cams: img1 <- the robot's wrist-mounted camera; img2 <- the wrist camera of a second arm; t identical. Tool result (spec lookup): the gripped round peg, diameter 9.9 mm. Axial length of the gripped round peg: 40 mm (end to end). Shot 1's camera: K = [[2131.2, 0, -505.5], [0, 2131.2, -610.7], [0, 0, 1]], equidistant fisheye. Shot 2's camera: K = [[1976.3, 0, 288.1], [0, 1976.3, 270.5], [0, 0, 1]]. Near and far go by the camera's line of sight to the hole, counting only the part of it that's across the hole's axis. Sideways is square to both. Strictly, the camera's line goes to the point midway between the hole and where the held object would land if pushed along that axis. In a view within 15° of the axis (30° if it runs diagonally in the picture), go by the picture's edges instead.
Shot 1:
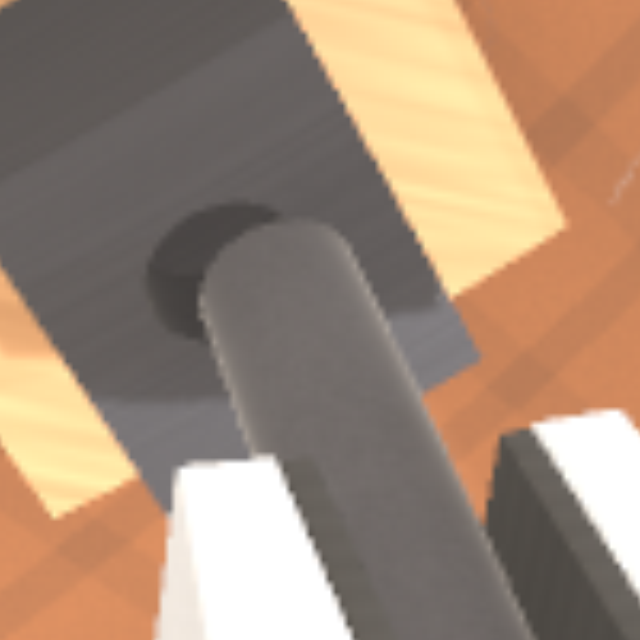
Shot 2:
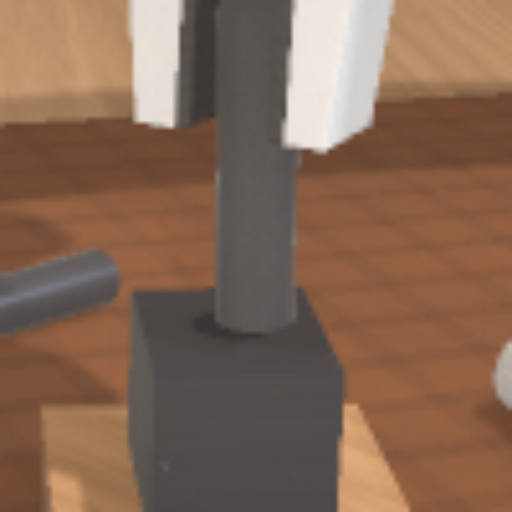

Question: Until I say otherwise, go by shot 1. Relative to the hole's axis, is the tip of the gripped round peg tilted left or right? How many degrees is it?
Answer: right, 2°
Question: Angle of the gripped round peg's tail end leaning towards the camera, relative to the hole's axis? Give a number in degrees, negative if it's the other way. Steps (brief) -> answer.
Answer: If it were straight, the gripped round peg would be seen about 36° from end-on
It's seen about 38° from end-on
Its tail end leans 38 - 36 = 2° farther from the camera, so its tip points closer to the camera
Answer: -2
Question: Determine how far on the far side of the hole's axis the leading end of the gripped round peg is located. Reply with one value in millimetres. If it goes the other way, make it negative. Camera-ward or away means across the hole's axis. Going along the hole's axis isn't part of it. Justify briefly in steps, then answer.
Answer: Shot 1: tip at [278, 286], hole at [224, 273]
Shot 2: tip at [253, 316], hole at [231, 325]
Let g be the gap along the axis, d the offset away from shot 1's camera, and s the offset to the right in shot 1
s ≈ 2.6 mm
In shot 1 it looks 2.2 mm out along the axis: 0.57 g + 0.82 d - 0.01 s = 2.2
In shot 2 it looks 1.2 mm out along the axis: 0.94 g - 0.35 d + 0.02 s = 1.2
Solving: g = 1.8 mm, d = 1.5 mm
Answer: 1.5
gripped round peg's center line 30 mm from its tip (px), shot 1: [410, 611]
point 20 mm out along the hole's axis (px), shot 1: [305, 458]
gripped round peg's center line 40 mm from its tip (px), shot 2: [261, 3]
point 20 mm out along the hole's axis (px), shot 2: [238, 173]
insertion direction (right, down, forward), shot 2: [-0.05, 0.94, 0.33]
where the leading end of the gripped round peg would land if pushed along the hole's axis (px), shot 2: [253, 330]
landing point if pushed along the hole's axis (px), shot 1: [271, 271]
